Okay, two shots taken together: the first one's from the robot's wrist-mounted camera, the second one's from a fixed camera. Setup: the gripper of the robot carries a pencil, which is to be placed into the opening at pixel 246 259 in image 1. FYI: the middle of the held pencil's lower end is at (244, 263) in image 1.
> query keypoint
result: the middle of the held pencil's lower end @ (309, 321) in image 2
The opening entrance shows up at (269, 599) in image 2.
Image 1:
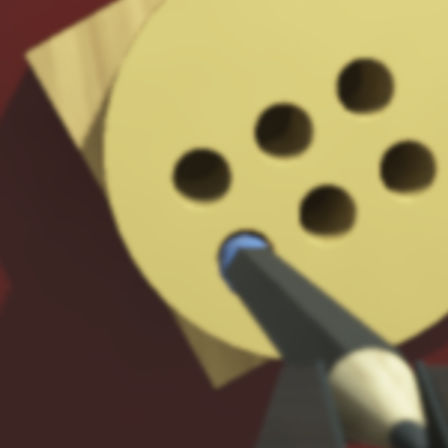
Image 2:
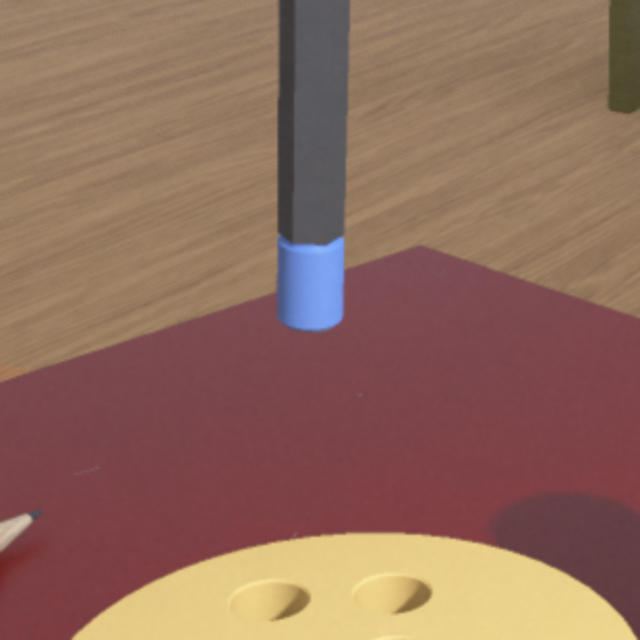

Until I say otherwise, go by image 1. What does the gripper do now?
Swing the pencil's rear end 5° toward the bottom of the picture, pivoting on its leading end. Move the pencil 3.8 mm to the right and 7.9 mm toward the bottom of the picture. Then push it straight in.
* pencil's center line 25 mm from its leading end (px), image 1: (259, 279)
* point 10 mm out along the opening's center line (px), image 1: (250, 268)
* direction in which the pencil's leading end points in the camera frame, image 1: [-0.02, -0.14, 0.99]
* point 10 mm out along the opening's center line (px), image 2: (264, 543)
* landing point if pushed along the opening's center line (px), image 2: (326, 598)
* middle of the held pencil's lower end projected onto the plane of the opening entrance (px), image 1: (228, 220)
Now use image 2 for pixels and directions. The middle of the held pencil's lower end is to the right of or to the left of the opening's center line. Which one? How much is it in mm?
8.7 mm right
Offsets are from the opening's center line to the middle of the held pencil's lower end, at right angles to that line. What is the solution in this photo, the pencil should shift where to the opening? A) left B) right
A
